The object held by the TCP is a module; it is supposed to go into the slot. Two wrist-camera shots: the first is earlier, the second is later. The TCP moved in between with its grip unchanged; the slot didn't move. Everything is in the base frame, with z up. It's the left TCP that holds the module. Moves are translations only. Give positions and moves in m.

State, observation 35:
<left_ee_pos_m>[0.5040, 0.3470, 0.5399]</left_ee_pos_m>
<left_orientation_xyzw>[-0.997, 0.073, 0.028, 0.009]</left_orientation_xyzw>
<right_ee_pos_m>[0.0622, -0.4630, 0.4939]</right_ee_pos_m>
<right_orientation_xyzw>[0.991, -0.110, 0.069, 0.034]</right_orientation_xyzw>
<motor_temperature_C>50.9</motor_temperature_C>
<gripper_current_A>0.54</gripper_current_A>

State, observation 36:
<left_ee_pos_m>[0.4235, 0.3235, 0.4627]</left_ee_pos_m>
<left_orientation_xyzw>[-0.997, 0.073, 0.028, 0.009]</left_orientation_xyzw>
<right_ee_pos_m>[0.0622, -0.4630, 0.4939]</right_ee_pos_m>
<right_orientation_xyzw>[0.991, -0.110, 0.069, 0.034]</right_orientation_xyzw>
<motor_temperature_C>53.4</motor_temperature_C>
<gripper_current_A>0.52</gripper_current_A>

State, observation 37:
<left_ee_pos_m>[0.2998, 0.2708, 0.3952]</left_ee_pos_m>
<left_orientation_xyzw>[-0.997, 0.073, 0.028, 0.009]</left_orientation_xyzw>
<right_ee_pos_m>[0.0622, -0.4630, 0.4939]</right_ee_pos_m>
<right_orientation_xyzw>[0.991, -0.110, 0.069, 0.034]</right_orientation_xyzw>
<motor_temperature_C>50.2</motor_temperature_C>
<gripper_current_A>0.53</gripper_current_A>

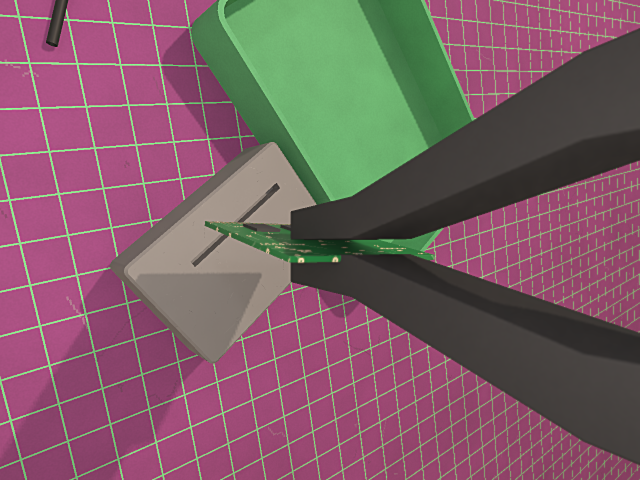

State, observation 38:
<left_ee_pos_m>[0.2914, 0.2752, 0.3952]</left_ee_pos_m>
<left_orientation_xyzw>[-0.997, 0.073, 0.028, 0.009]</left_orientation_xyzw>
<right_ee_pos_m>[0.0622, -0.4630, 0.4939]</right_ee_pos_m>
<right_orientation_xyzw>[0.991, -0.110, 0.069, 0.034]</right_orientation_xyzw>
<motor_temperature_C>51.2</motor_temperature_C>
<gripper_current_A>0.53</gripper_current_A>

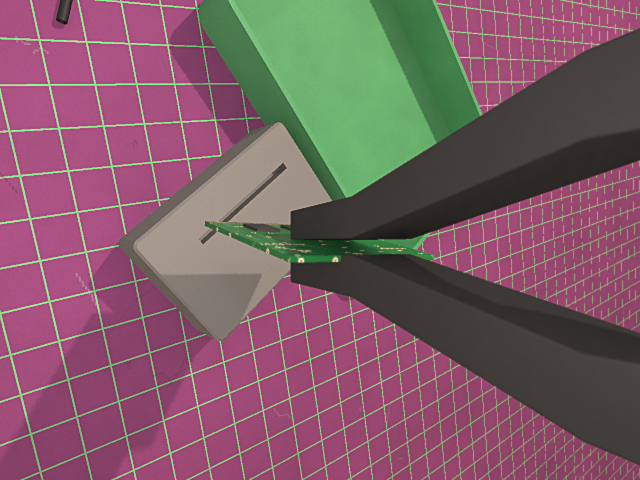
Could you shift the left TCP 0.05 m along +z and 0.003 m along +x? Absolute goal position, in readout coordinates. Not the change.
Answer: [0.2944, 0.2752, 0.4452]
